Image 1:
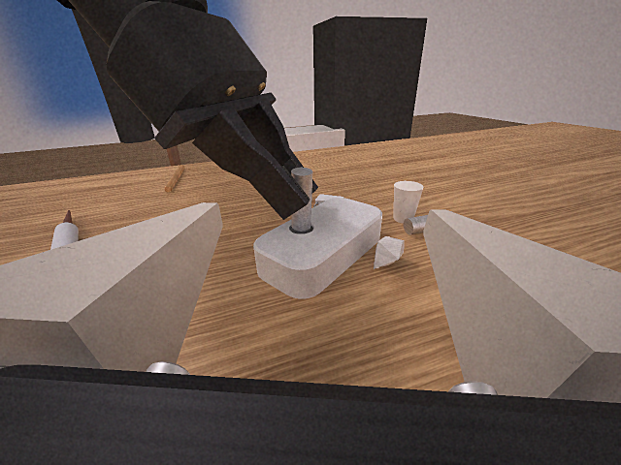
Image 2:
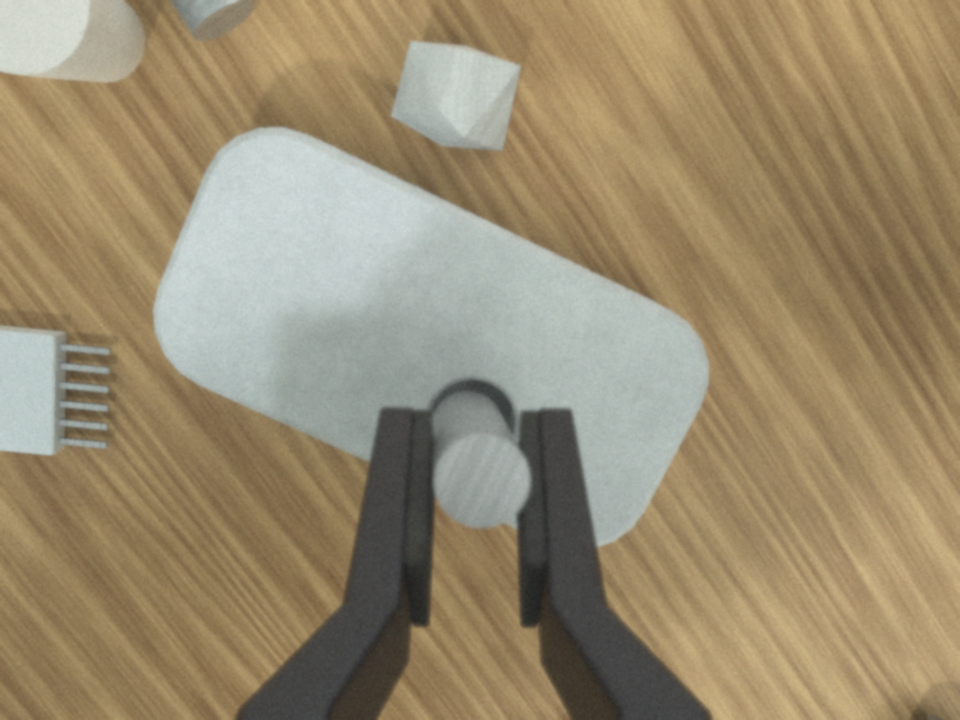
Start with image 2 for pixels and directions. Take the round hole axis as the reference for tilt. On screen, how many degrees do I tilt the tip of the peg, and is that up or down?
4.0°, up
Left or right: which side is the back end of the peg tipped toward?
Right
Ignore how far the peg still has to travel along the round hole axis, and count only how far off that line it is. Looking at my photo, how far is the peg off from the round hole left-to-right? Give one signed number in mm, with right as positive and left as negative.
-0.8 mm
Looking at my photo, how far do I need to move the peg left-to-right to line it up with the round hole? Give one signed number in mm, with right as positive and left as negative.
+0.8 mm
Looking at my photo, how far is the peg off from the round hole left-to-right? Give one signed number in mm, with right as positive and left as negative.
-0.8 mm
